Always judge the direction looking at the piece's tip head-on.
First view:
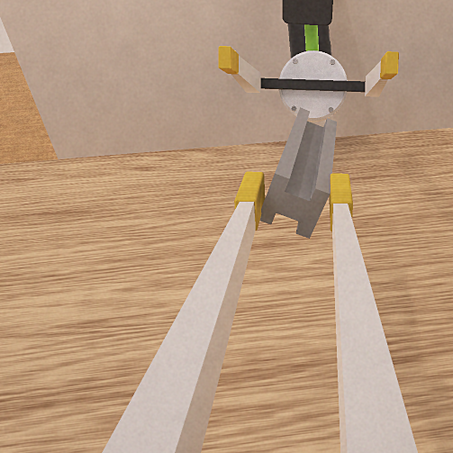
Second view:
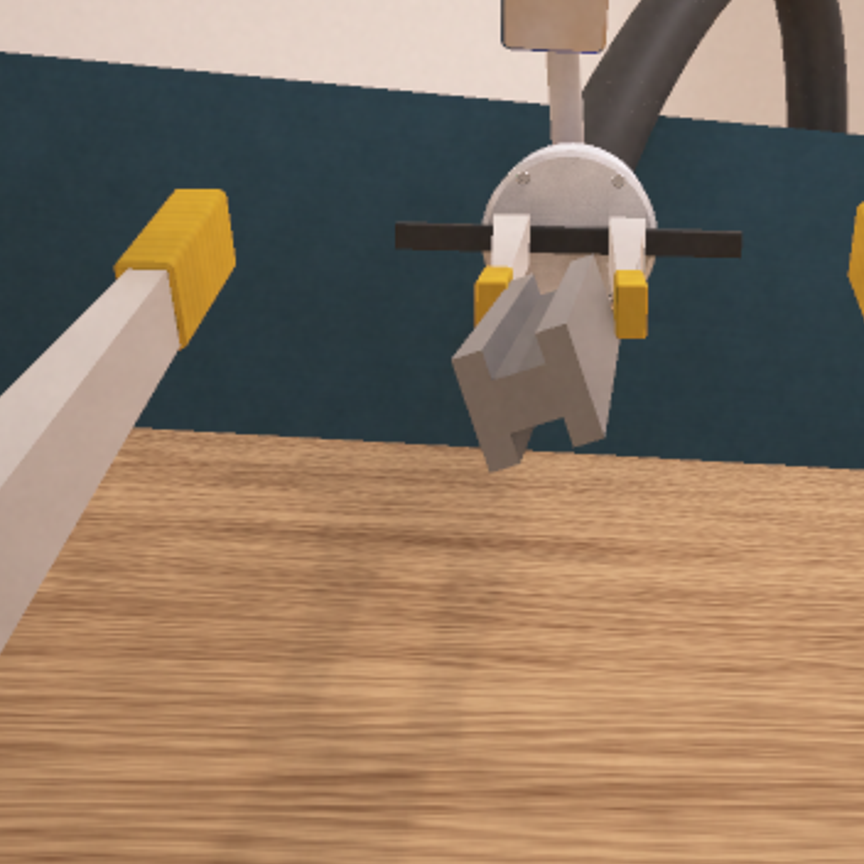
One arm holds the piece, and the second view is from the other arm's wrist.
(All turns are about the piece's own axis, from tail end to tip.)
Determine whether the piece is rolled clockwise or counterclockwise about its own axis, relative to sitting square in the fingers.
Counterclockwise
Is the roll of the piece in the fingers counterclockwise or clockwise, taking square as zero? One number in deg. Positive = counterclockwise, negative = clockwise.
19.9
